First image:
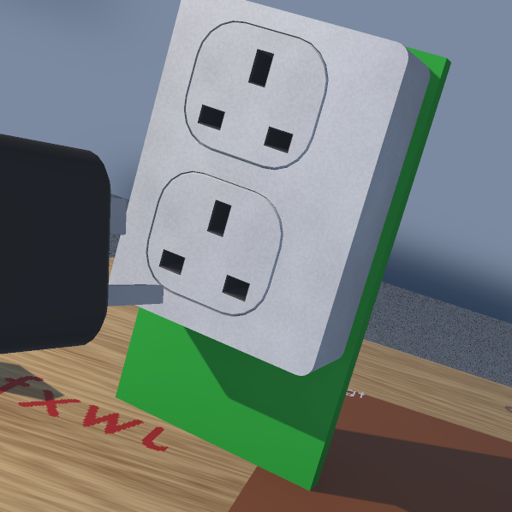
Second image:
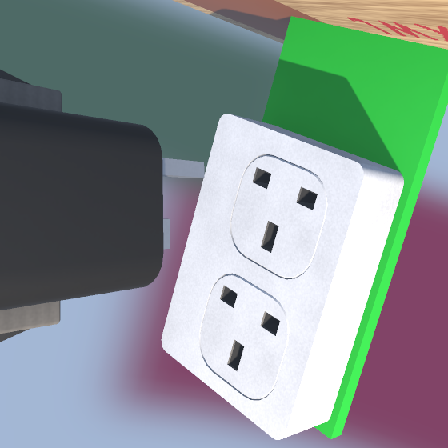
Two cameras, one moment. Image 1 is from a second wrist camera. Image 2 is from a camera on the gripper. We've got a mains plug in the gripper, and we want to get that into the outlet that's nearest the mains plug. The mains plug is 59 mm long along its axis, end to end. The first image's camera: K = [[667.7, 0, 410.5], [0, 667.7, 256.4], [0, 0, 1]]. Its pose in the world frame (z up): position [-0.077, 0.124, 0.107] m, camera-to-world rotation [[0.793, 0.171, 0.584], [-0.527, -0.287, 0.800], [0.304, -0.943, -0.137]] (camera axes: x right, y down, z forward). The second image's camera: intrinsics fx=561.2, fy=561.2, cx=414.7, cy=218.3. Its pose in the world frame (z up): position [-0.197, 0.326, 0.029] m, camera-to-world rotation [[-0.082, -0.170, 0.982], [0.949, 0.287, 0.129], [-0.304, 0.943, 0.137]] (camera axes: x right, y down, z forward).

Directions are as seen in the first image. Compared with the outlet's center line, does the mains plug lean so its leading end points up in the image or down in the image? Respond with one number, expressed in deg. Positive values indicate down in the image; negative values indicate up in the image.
4
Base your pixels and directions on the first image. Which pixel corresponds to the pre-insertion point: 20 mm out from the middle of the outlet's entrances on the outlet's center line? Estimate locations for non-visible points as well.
[167, 245]
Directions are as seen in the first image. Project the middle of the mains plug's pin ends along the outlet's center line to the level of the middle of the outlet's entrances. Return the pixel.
[217, 245]
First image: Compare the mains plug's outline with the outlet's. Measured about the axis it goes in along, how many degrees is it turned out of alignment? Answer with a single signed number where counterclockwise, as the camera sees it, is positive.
+19 degrees
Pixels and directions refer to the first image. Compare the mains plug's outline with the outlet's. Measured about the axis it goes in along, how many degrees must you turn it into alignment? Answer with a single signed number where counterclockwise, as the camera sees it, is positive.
-19 degrees
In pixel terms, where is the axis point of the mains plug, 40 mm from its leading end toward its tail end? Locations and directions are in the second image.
[11, 206]
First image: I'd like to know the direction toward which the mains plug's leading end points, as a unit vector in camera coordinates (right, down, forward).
[0.45, 0.02, 0.89]
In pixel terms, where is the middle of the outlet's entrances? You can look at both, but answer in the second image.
[275, 215]
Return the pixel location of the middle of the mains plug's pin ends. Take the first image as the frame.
[120, 250]
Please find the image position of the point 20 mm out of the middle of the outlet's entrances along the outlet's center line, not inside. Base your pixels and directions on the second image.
[226, 211]
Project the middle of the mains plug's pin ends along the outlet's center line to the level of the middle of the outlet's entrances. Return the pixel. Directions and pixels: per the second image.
[272, 214]
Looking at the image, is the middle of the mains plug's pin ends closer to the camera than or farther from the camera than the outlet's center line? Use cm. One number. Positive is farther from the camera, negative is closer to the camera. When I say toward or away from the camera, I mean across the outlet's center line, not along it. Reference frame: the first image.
-0.2
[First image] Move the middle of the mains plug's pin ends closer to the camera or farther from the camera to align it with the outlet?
farther
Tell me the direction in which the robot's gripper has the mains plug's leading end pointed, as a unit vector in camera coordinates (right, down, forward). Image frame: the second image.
[0.38, -0.02, 0.93]
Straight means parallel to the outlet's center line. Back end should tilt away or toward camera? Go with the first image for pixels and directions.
toward
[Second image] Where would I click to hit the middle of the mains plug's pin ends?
[165, 206]
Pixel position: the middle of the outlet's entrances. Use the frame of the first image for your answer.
[212, 243]
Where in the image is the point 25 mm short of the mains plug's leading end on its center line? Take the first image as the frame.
[12, 246]
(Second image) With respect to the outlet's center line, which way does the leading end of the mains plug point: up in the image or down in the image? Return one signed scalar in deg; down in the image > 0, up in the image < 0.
-3
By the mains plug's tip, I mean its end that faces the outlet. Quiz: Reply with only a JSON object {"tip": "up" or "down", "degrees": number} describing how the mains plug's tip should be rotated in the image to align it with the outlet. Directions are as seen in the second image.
{"tip": "down", "degrees": 3}
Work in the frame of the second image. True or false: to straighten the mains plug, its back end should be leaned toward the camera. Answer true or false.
false
